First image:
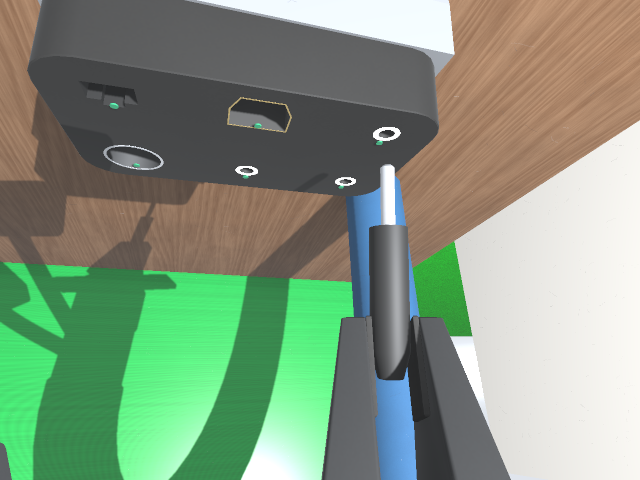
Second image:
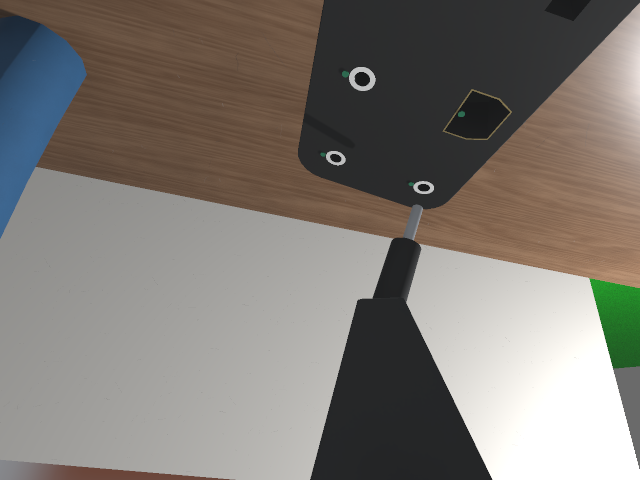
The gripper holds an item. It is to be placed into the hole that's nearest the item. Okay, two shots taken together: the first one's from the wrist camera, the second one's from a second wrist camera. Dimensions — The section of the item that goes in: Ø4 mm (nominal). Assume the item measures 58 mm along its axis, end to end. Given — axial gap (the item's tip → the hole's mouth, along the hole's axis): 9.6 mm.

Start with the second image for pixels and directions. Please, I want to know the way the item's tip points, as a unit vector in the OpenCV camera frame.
[0.37, -0.82, 0.44]
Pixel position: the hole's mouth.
[423, 187]
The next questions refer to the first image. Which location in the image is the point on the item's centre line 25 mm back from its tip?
[388, 252]
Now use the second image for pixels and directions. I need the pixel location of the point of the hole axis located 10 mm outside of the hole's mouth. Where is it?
[420, 208]
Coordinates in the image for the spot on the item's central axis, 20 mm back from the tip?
[404, 250]
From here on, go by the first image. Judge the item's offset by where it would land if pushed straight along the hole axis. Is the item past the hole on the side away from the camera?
Yes
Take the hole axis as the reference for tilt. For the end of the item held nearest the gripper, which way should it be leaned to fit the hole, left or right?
right
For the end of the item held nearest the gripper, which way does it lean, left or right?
left
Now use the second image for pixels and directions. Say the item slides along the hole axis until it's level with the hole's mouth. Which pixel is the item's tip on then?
[421, 187]
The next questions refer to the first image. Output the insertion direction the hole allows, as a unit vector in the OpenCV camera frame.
[0.00, -0.97, 0.25]
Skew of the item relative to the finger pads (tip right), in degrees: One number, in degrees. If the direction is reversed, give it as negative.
0
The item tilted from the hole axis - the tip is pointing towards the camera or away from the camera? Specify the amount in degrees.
6° towards
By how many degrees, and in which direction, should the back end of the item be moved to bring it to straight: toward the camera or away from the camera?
6°, toward the camera
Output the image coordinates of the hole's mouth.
[386, 134]
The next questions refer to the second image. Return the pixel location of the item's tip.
[418, 206]
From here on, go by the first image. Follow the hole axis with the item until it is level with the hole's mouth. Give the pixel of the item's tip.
[385, 135]
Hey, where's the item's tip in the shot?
[387, 165]
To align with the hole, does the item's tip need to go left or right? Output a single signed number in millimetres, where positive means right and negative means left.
0.2
